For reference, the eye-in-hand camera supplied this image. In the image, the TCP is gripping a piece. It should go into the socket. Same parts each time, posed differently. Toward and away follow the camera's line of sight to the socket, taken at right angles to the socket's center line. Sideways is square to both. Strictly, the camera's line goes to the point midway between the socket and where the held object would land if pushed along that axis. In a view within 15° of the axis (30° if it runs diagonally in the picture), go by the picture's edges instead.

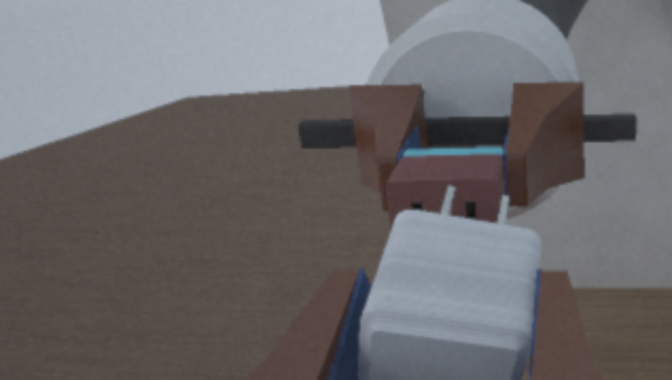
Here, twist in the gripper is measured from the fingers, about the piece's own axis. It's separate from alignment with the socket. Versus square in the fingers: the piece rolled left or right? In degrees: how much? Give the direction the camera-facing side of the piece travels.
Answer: 13° right
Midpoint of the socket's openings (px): (444, 215)

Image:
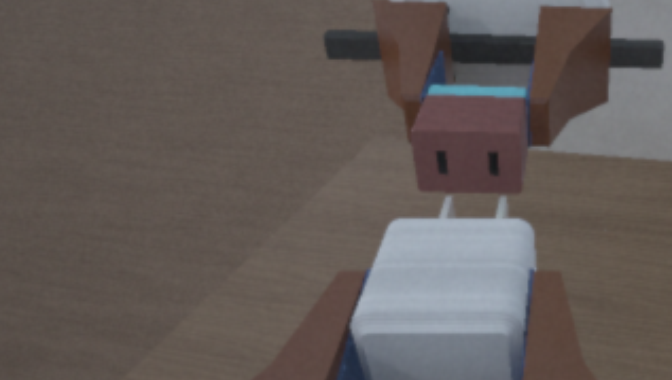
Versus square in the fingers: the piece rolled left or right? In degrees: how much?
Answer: 0°
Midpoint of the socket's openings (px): (467, 163)

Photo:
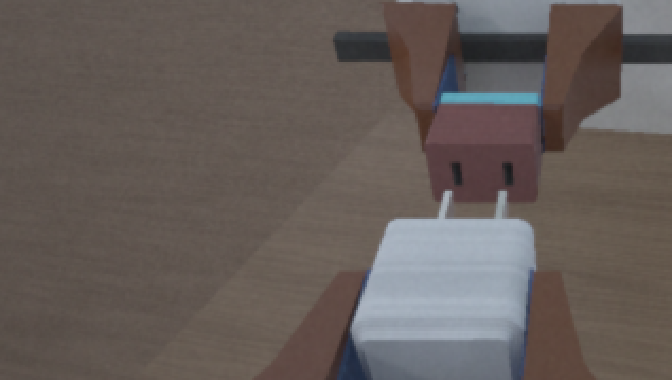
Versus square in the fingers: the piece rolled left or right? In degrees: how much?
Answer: 0°
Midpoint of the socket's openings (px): (482, 174)

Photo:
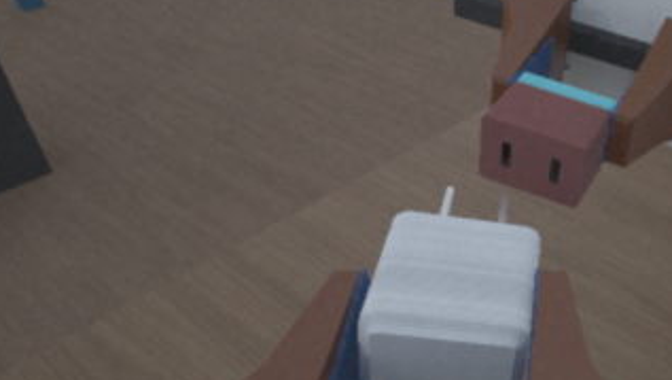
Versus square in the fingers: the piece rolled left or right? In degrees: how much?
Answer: 10° right
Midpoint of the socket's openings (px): (530, 163)

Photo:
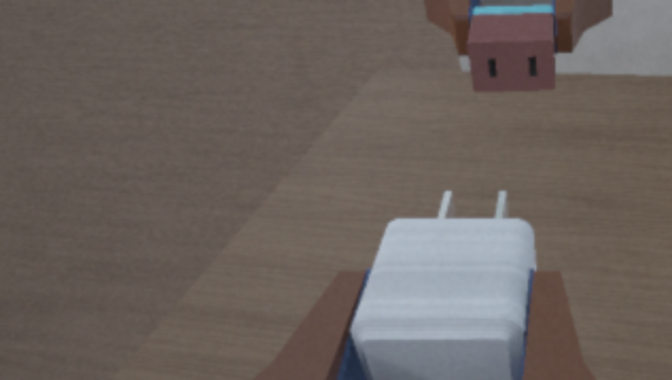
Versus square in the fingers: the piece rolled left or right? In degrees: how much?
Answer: 0°
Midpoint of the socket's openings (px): (512, 67)

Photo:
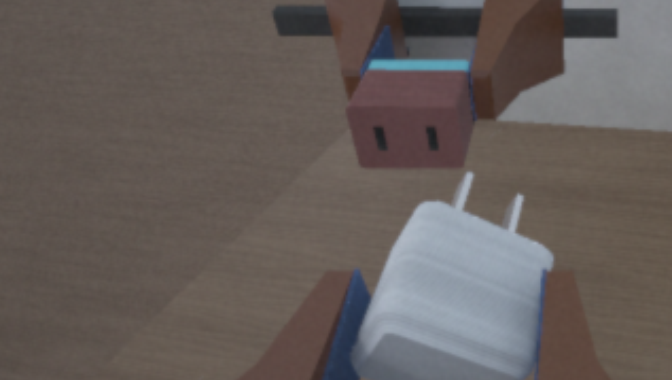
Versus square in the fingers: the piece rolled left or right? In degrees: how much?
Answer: 30° right
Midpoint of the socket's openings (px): (406, 138)

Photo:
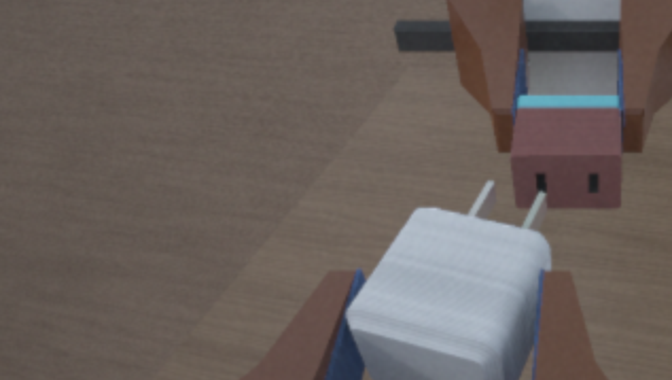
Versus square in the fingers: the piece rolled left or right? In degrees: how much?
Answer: 0°
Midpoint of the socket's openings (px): (567, 183)

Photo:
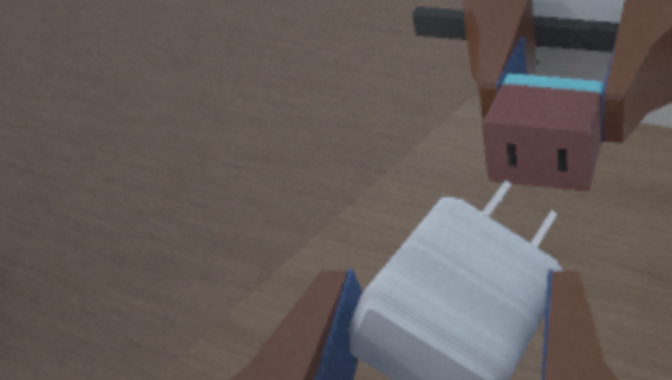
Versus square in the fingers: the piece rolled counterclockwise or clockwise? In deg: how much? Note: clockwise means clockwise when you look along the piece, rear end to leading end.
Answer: 26° clockwise
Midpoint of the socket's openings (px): (537, 157)
